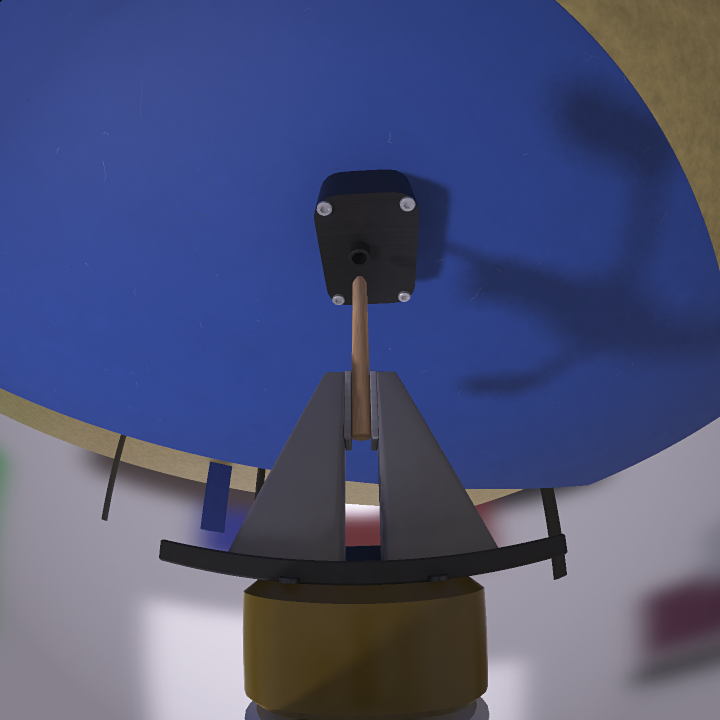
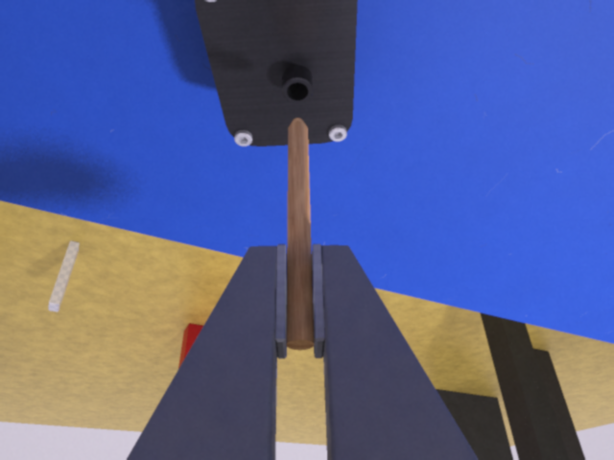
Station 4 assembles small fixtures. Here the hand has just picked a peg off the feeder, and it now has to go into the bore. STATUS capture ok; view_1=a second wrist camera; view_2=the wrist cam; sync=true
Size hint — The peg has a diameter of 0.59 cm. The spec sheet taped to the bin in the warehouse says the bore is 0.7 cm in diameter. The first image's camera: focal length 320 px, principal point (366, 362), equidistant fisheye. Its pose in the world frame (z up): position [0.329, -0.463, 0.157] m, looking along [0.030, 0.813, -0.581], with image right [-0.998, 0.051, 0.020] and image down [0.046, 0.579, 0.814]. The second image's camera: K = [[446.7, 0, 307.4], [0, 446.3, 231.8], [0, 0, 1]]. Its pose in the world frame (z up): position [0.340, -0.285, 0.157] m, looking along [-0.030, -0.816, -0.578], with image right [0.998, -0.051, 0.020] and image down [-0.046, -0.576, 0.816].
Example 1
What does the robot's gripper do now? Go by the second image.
It's lined up and straight, so push it straight in.
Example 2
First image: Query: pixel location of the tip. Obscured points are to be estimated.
(359, 278)
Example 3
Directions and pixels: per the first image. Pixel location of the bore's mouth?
(359, 258)
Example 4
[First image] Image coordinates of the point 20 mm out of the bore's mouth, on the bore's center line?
(359, 286)
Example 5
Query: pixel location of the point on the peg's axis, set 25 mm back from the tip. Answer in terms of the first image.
(360, 321)
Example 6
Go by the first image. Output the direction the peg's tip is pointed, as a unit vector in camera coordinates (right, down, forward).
[-0.02, -0.81, 0.58]
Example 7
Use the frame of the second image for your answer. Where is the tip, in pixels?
(297, 121)
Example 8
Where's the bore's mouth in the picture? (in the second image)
(297, 91)
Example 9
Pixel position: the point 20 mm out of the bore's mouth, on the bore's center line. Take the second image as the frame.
(298, 134)
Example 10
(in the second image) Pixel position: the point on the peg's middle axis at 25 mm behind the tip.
(298, 183)
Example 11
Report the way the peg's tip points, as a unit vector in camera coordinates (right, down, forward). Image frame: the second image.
[-0.02, -0.81, 0.58]
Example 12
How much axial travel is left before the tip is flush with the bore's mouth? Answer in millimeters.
14.5 mm
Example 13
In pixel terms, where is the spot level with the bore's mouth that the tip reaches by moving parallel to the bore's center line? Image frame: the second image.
(297, 91)
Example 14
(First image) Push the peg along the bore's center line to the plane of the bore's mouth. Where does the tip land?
(359, 258)
